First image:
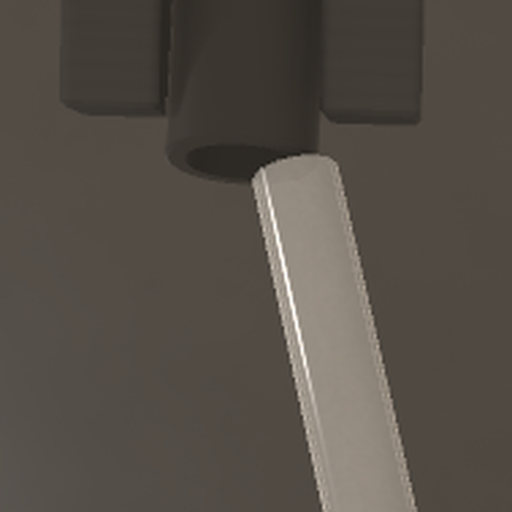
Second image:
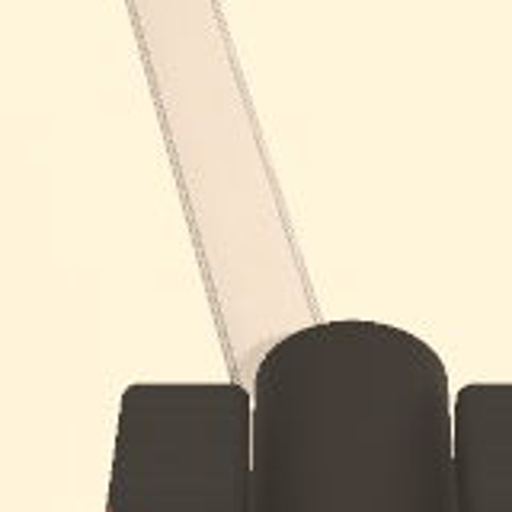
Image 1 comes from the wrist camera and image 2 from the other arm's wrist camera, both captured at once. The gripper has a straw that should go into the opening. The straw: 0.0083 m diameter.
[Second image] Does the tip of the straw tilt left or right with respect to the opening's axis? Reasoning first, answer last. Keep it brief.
Tip at [282, 366]
30 mm back along its center line: [200, 95]
If it were straight, that would be at [285, 109]
The difference has a component of 84.0 px left
At about 11.37 px/mm, that's 84.0 / 11.37 = 7.4 mm
Its tail end leans asin(7.4 / 30) = 14° that way, so its tip points right
Answer: Right

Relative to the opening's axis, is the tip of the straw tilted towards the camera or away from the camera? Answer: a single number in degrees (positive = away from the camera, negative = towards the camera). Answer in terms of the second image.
5

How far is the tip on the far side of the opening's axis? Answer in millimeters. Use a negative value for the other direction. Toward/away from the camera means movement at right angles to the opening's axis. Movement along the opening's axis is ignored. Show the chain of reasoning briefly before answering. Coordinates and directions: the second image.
The second image: tip at [282, 366], opening at [351, 383]
The first image: tip at [295, 174], opening at [241, 162]
Let g be the gap along the axis, d the offset away from the second image's camera, and s the offset to the right in the second image
s ≈ -5.3 mm
In the second image it looks 1.4 mm out along the axis: 0.75 g - 0.66 d - 0.01 s = 1.4
In the first image it looks 0.8 mm out along the axis: 0.95 g + 0.31 d + 0.03 s = 0.8
Solving: g = 1.2 mm, d = -0.7 mm
Answer: -0.7
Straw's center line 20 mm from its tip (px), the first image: [338, 366]
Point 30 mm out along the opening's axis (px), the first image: [226, 467]
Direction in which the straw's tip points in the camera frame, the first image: [-0.23, -0.94, 0.25]
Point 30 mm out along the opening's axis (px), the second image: [345, 123]
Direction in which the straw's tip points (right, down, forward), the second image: [0.25, 0.63, -0.74]
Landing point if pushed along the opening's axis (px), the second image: [282, 378]
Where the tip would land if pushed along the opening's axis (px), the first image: [295, 162]
